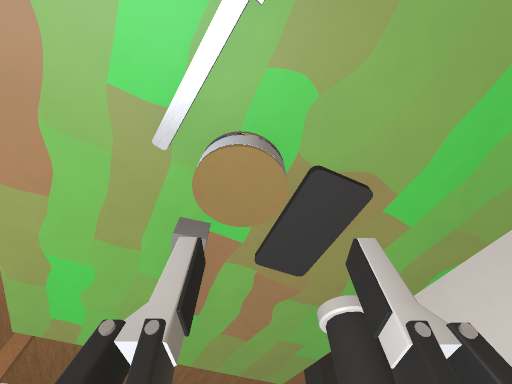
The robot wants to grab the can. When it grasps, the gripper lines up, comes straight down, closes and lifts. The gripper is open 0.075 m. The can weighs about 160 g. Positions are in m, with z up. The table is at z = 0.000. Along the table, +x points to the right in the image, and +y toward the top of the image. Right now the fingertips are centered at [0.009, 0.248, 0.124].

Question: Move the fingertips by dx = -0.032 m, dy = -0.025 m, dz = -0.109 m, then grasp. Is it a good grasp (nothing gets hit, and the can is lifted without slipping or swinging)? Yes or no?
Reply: No
